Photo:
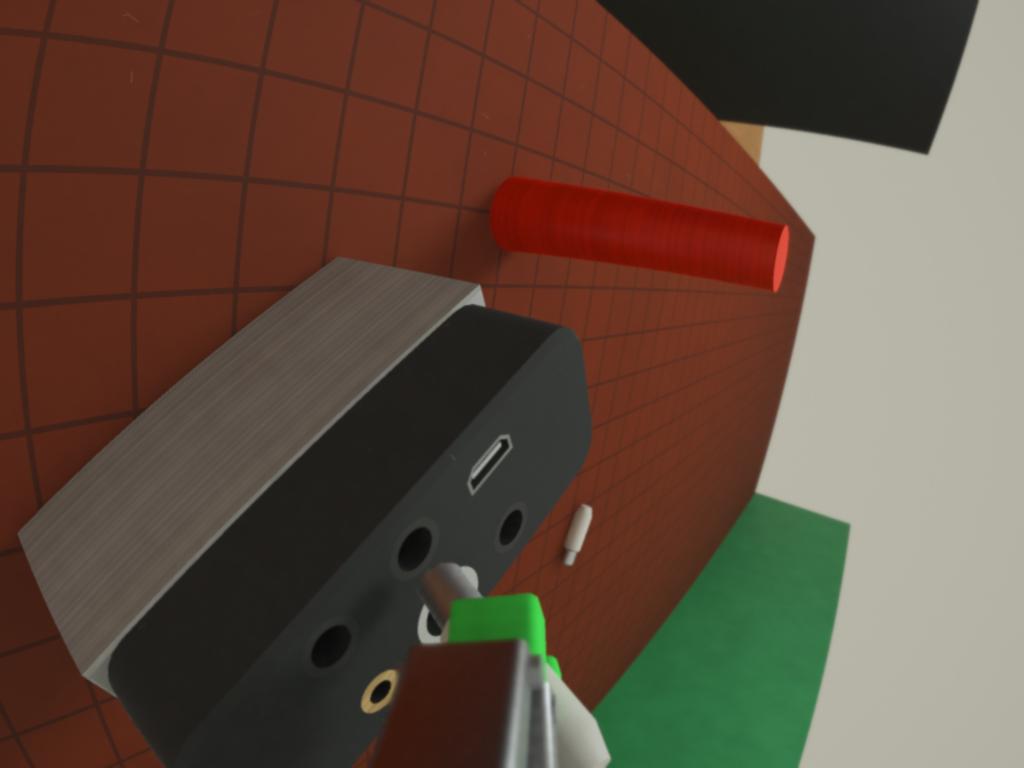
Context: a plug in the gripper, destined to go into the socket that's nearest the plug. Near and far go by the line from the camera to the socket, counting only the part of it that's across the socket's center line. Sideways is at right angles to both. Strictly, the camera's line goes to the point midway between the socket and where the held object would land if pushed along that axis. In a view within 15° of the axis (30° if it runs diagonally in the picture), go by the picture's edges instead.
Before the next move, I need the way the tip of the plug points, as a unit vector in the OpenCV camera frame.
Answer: [-0.55, -0.47, 0.69]
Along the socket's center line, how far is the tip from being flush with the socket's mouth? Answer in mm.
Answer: 7.1 mm
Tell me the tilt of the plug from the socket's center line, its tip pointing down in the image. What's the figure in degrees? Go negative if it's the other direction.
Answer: -20
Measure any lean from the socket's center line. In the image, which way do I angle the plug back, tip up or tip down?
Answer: Tip down
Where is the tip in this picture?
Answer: (435, 576)
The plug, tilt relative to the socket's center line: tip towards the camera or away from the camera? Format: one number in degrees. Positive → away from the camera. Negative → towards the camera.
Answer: +6
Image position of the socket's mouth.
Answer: (415, 549)
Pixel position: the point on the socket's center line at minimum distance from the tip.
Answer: (440, 563)
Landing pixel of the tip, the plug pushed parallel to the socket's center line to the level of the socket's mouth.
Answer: (410, 561)
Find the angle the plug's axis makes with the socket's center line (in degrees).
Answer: 21 deg
